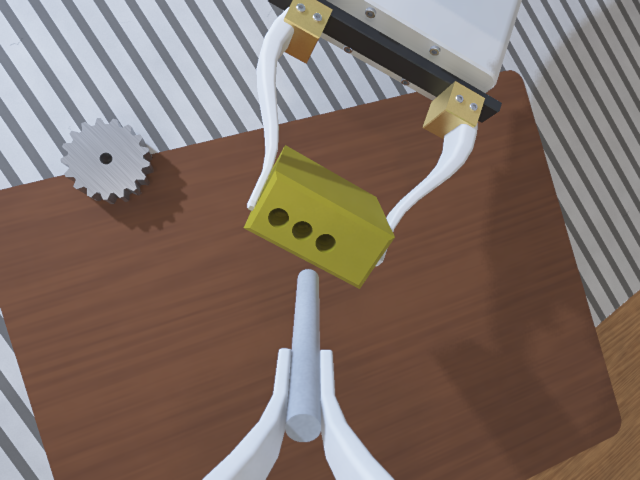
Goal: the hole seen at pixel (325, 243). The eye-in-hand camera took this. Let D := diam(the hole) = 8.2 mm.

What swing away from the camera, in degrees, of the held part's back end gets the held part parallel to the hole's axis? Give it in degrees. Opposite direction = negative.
0
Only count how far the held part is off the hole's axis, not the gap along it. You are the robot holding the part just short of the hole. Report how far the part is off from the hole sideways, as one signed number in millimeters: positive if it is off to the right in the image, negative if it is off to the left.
-6.5 mm
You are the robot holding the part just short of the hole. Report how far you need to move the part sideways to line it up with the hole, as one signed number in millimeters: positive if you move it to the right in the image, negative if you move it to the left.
+6.5 mm
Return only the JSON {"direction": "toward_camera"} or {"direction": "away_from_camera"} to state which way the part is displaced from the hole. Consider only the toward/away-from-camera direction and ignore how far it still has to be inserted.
{"direction": "away_from_camera"}
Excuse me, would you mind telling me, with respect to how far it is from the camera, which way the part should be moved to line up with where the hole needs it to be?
Nearer the camera
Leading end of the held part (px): (308, 278)
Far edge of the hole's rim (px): (325, 252)
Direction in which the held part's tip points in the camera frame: [0.00, -0.35, 0.94]
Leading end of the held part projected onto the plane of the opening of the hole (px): (309, 249)
